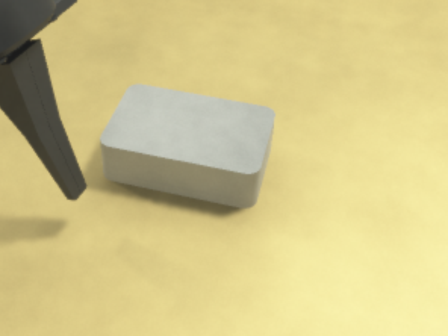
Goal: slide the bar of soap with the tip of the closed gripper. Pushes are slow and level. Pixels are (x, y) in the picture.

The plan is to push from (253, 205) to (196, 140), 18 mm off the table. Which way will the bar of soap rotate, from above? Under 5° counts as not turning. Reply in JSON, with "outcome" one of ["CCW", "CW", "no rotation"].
{"outcome": "CCW"}
